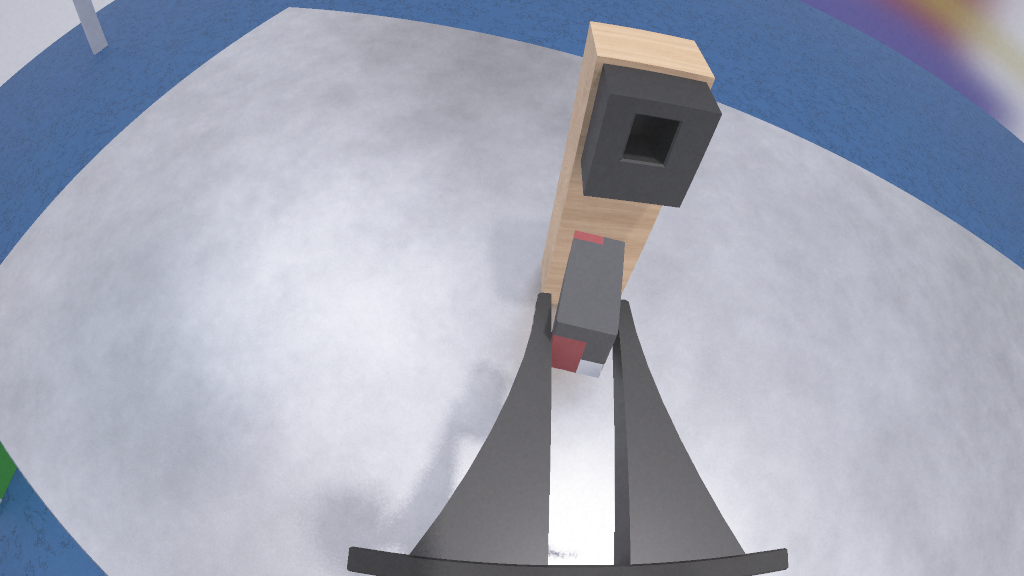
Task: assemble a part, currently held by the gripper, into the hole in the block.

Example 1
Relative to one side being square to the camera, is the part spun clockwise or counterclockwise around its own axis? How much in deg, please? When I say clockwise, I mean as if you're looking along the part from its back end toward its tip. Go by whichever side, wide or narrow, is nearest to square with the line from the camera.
6.1 deg clockwise
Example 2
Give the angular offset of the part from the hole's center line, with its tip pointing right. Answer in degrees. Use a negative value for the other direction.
6.5
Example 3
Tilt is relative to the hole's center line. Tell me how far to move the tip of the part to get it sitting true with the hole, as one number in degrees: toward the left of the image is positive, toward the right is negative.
6.5°
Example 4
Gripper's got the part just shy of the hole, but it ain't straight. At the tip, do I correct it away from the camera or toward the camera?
Toward
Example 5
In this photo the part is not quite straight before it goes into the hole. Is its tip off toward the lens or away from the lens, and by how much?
Away from the lens, 13.4°
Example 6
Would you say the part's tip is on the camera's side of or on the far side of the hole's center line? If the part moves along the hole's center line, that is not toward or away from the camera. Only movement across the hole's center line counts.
Far side
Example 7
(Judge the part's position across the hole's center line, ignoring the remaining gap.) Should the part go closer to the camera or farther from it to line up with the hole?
Closer
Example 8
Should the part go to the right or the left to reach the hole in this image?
The right
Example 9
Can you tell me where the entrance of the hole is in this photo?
(650, 141)
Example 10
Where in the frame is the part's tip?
(593, 259)
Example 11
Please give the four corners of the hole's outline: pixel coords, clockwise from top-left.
(636, 115), (680, 122), (663, 165), (622, 159)
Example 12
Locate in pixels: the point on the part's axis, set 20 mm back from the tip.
(586, 302)
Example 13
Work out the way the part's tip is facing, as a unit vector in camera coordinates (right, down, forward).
[0.22, -0.68, 0.70]
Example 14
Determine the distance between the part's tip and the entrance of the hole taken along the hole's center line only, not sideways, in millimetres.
46.1
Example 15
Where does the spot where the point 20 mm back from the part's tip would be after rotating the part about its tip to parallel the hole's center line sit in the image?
(596, 311)
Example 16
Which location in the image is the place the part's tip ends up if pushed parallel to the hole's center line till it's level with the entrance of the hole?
(585, 166)
